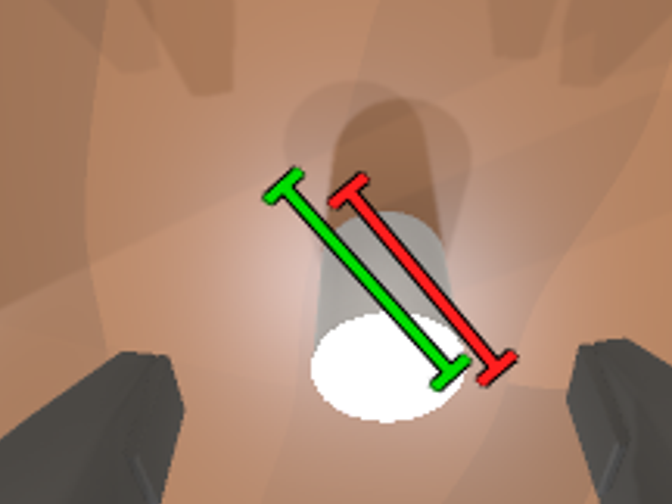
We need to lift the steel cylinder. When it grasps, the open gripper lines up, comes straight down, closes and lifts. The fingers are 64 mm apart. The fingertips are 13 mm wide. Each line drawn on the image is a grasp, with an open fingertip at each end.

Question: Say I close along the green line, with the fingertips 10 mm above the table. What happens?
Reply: It's held firmly, and lifts cleanly.
